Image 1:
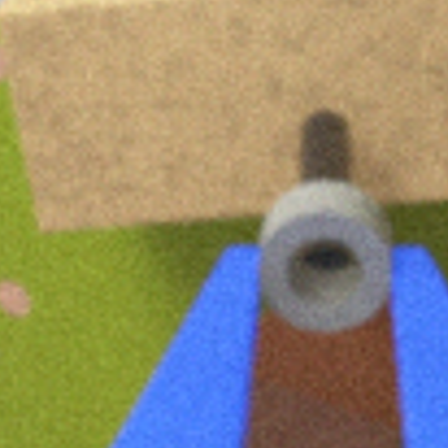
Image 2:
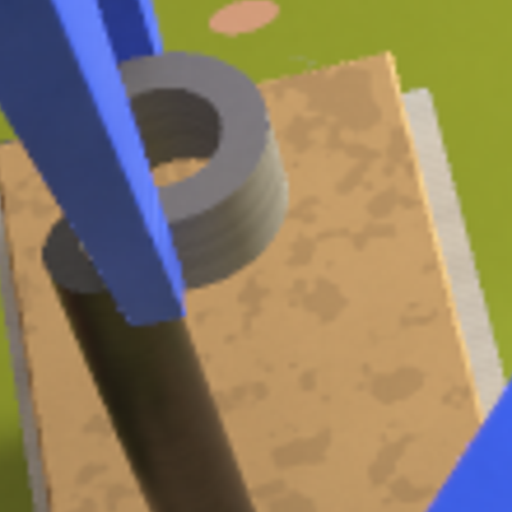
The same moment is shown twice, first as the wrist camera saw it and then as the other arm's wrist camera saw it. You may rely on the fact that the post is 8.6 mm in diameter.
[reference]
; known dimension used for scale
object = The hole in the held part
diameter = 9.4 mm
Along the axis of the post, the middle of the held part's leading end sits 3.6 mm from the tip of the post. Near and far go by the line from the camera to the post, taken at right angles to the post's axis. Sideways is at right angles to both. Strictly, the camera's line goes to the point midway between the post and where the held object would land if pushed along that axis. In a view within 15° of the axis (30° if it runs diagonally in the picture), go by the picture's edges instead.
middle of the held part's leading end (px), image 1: [327, 239]
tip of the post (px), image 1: [325, 275]
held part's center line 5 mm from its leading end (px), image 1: [326, 257]
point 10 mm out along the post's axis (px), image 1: [325, 313]
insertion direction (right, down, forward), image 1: [0.00, -0.42, 0.91]
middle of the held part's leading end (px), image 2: [182, 207]
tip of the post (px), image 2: [97, 246]
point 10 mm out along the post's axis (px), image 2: [68, 173]
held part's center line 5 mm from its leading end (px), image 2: [169, 168]
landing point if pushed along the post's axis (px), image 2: [191, 233]
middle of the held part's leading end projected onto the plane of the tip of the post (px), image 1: [327, 226]
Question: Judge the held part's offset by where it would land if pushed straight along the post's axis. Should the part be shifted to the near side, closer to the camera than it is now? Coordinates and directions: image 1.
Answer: No
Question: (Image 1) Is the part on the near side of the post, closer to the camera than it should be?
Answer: Yes
